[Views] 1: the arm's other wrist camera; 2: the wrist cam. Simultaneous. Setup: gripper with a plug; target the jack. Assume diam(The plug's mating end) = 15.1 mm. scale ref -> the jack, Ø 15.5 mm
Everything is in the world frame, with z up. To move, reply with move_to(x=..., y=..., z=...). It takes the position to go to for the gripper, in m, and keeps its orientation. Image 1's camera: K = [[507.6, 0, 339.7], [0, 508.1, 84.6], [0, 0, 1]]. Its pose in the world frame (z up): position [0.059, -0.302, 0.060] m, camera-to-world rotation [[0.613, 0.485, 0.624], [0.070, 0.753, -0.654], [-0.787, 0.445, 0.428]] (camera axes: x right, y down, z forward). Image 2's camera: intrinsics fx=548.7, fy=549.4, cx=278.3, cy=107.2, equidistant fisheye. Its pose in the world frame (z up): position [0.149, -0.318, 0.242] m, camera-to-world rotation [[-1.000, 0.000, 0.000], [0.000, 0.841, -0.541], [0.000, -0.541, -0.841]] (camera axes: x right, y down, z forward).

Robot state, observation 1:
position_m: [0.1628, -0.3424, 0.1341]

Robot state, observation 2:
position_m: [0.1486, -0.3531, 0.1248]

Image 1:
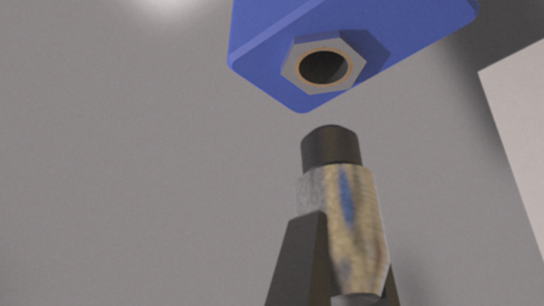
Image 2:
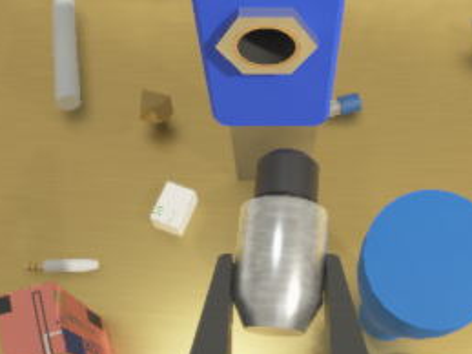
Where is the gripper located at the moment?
[0.1486, -0.3531, 0.1248]
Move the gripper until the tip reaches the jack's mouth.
move_to(x=0.1543, y=-0.3838, z=0.1292)
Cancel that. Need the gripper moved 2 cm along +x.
move_to(x=0.1686, y=-0.3531, z=0.1248)
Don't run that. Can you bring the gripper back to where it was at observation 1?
move_to(x=0.1628, y=-0.3424, z=0.1341)
